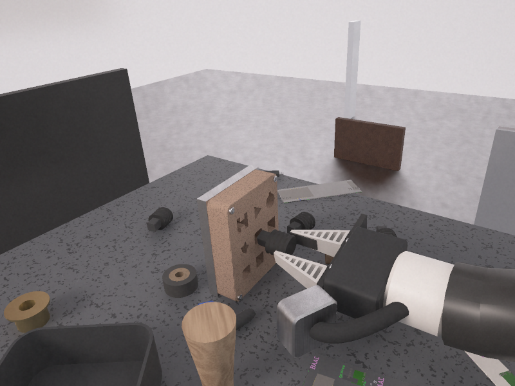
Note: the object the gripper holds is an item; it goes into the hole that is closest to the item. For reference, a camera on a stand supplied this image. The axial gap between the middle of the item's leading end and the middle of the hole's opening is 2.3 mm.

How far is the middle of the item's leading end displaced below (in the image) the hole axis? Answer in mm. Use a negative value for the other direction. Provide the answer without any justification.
0.3

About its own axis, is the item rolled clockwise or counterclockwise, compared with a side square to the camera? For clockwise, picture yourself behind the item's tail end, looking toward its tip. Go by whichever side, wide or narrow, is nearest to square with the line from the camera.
Clockwise

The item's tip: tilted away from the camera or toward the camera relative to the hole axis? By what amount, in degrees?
Toward, 2°

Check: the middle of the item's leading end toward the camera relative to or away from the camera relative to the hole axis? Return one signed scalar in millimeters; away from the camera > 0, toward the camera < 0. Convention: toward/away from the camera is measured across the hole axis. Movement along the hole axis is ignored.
0.3

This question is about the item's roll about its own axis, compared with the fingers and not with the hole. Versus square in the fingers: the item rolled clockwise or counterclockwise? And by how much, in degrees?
Hard to tell from this view: somewhere between 13° clockwise and 25° counterclockwise. A closer look or another angle would help.

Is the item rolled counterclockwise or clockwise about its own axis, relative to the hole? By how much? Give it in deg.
Can't tell exactly from this view: somewhere between 8° counterclockwise and 46° counterclockwise. I'd look again from closer, or from another side.

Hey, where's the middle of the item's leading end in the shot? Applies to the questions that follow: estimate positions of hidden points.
(260, 237)

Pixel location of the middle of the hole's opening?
(258, 236)

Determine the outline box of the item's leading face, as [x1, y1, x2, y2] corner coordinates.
[256, 229, 264, 245]

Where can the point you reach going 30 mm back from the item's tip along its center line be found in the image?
(286, 246)

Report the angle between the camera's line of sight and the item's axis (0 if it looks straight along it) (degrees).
63°

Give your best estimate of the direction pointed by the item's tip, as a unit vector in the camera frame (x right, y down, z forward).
[-0.84, -0.24, 0.48]

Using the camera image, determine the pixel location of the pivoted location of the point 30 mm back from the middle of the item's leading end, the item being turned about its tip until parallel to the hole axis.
(286, 245)

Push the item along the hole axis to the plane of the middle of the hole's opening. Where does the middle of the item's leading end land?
(258, 236)

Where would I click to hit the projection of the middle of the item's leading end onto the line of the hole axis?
(260, 237)
